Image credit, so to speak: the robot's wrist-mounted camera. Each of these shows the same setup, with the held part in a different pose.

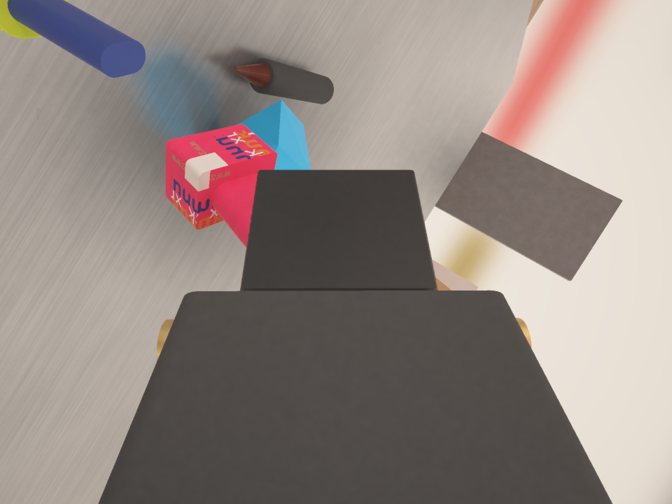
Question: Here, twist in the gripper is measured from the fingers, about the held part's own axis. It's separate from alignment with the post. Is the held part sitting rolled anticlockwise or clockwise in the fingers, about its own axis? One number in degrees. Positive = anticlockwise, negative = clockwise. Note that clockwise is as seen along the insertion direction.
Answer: -17

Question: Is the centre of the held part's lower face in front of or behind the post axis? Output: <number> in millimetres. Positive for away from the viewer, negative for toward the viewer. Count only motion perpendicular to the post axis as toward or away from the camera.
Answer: -0.8

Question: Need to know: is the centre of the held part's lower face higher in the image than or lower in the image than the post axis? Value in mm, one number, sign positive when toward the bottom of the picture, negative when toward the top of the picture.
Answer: 9.1

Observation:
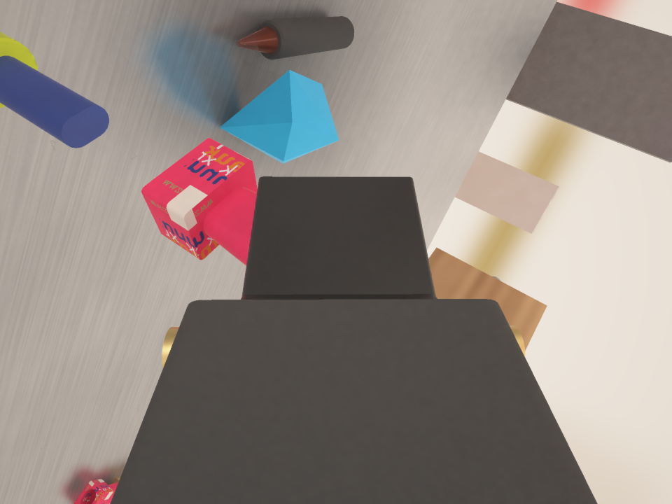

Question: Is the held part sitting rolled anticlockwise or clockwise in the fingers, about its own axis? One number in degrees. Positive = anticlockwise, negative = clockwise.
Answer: 0

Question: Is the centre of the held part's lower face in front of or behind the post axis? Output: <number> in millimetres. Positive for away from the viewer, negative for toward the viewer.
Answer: 0.0

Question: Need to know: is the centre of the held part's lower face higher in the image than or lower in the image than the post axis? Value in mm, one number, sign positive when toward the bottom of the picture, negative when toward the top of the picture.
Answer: 0.0

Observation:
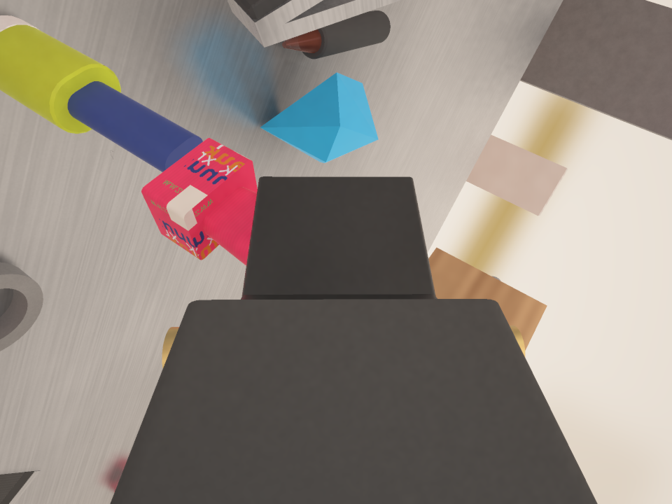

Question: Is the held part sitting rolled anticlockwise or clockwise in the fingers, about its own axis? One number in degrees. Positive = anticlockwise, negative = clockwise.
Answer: 0

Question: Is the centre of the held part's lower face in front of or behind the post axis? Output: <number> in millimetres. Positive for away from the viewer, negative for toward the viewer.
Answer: -8.5

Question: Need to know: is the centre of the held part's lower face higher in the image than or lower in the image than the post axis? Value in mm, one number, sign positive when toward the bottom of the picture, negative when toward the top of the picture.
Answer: 5.1

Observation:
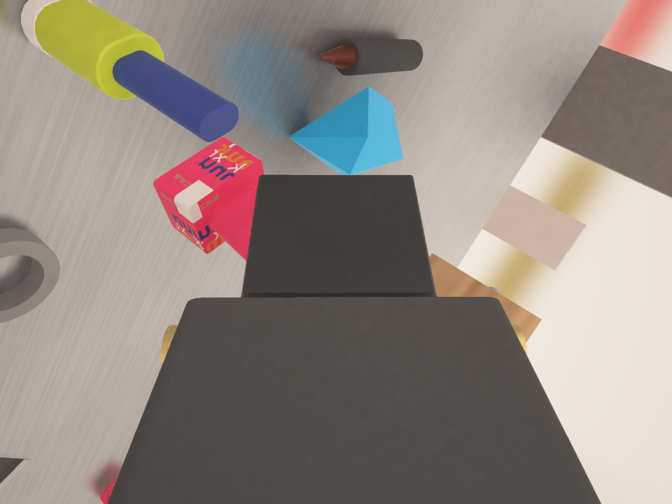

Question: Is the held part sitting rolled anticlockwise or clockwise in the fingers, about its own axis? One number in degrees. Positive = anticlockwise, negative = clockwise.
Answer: 0

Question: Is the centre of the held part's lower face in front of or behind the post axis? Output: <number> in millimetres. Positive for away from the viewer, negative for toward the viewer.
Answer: -7.2

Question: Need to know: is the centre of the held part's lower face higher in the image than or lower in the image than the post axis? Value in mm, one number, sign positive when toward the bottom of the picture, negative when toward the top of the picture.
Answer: 13.0

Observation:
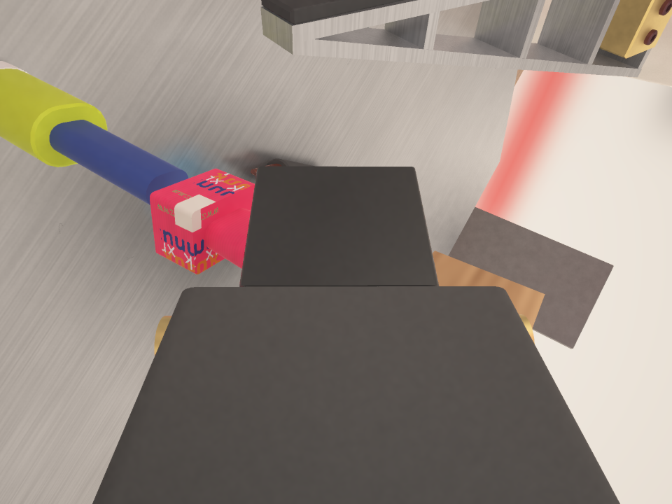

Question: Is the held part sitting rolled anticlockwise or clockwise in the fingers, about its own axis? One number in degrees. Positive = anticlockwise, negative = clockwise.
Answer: -21

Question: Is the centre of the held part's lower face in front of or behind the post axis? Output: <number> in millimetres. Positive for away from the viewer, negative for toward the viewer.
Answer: -2.4

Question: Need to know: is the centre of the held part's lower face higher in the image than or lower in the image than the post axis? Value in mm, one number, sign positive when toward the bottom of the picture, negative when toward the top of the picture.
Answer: 1.9
